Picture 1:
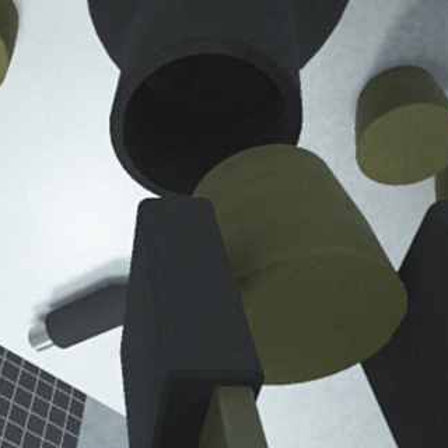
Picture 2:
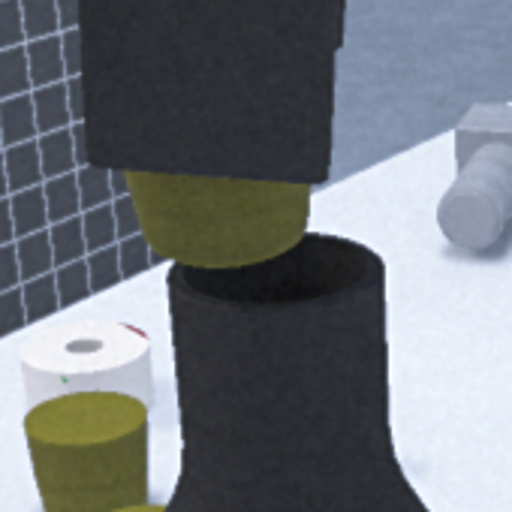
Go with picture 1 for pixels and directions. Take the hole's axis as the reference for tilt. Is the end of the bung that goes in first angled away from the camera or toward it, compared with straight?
toward
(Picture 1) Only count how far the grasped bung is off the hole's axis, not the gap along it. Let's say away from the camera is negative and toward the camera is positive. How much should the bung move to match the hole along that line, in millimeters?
+6.1 mm
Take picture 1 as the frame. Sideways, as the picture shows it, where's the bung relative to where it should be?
Too far right
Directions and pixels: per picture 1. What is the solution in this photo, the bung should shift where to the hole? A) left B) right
A
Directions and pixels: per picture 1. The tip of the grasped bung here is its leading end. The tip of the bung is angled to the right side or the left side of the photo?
It is angled to the left side.
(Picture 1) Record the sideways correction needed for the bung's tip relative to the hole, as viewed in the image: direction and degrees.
Right, 11°
